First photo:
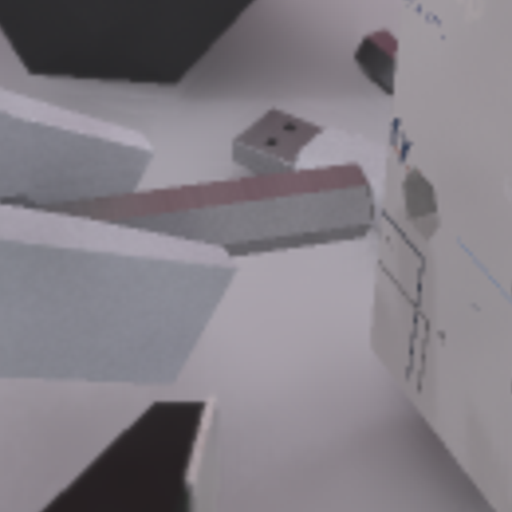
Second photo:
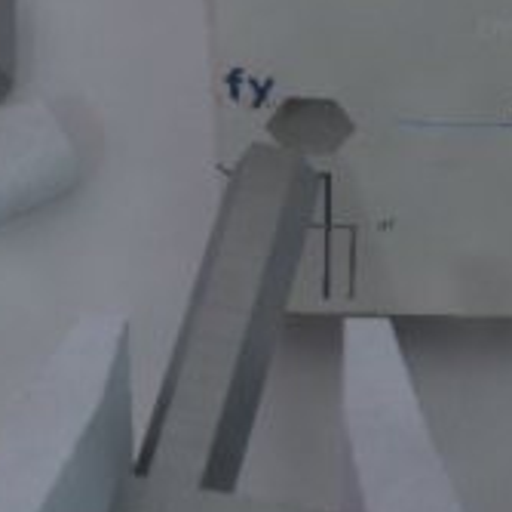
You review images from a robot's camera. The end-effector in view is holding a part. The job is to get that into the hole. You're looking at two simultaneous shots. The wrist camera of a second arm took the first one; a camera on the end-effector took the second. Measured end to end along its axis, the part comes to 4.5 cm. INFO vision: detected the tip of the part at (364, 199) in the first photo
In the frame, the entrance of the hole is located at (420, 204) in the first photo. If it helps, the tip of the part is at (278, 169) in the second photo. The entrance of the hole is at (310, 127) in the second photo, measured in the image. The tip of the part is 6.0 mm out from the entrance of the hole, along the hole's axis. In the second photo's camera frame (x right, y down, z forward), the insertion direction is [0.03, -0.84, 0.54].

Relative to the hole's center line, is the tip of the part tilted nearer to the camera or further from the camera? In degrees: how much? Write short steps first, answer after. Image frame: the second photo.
If it were straight, the part would be seen about 48° from end-on
It's seen about 49° from end-on
Its back end leans 49 - 48 = 1° further from the camera, so its tip points nearer to the camera
Answer: nearer, 1°
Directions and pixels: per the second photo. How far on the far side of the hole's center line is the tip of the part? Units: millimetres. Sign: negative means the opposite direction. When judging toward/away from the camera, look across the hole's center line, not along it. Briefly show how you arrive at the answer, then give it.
The second photo: tip at (278, 169), hole at (310, 127)
The first photo: tip at (364, 199), hole at (420, 204)
Let g be the gap along the axis, d the offset away from the second photo's camera, and s the offset to the right in the second photo
s ≈ -2.9 mm
In the second photo it looks 4.1 mm out along the axis: 0.72 g + 0.69 d + 0.01 s = 4.1
In the first photo it looks -2.3 mm across the axis (down is positive): 0.72 d + 0.69 s = -2.3
Solving: g = 6.1 mm, d = -0.4 mm
Answer: -0.4
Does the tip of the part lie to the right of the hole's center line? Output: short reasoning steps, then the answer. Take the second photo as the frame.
Tip at (278, 169), hole at (310, 127)
Gap along the axis ≈ 6.0 mm
Pushed straight in, it lands at (280, 123)
Its miss has a component of 29.5 px to the left
Scale that way ≈ 10.05 px/mm
Offset = 29.5 / 10.05 = 2.9 mm
Answer: no
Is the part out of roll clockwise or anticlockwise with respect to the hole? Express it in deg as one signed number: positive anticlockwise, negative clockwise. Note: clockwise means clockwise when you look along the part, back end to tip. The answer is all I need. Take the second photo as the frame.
0
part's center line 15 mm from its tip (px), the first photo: (241, 217)
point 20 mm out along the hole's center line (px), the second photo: (304, 286)
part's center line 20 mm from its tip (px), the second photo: (229, 332)
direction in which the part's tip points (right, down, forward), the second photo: [0.22, -0.82, 0.52]
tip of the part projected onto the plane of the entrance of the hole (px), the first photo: (409, 187)
